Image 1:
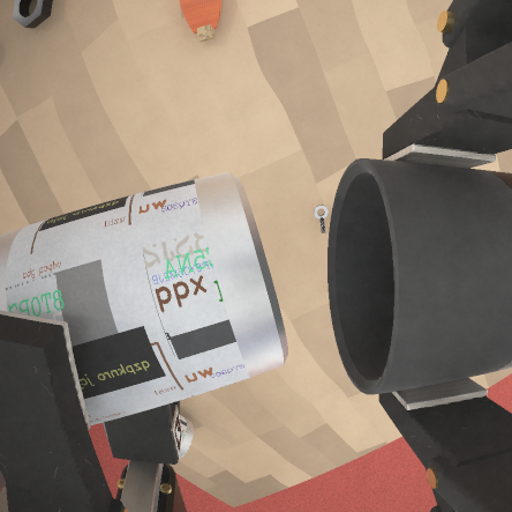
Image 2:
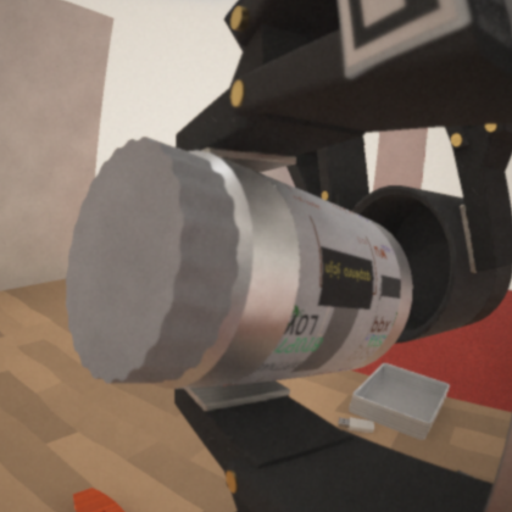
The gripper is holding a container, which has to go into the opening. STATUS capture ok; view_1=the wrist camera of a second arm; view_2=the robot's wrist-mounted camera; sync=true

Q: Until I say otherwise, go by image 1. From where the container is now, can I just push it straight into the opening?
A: No. Tilt the container's back end 15 degrees toward the top of the picture and 4 degrees further from the camera, pivoting on its leading end. Shift the container 3 mm toward the bottom of the picture and 9 mm nearer to the camera. Then guide it straight in.
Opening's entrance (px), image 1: [351, 277]
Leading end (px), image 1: [256, 268]
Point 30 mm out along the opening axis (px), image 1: [235, 279]
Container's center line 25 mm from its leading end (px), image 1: [169, 293]
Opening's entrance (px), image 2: [388, 264]
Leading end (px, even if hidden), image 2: [344, 293]
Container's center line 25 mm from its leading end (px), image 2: [300, 287]
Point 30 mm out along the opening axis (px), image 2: [332, 265]
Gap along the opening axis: 24 mm
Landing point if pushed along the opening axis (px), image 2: [387, 289]
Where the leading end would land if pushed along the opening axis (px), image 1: [342, 267]
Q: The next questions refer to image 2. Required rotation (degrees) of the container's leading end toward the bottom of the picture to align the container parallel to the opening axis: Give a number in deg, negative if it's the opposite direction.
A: -7
